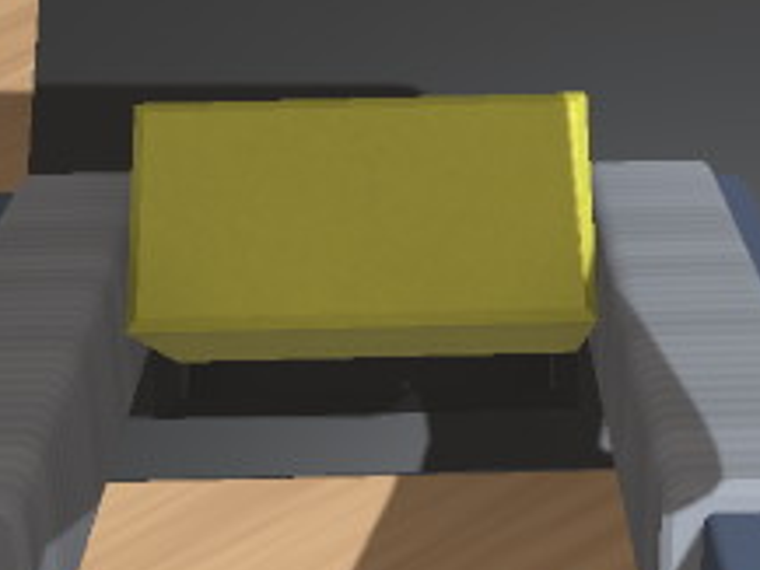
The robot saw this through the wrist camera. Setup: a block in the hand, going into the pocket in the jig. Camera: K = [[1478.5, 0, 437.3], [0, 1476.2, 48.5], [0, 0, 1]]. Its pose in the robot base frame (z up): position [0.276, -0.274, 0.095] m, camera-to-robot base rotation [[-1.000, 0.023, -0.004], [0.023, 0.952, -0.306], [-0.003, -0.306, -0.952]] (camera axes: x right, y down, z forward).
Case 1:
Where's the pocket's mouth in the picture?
(365,287)

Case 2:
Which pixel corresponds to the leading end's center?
(376,258)

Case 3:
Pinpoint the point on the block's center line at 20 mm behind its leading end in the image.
(360,209)

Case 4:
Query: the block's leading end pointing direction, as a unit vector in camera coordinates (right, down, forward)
[0.01, 0.30, 0.95]

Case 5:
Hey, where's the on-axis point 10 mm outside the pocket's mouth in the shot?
(359,269)

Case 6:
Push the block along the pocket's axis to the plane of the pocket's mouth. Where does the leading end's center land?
(384,290)

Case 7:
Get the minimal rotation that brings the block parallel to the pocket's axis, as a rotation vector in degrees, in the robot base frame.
[0, 0, 0]

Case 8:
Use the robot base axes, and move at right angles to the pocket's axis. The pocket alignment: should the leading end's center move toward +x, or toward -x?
+x

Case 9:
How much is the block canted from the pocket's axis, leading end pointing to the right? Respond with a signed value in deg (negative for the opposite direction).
0
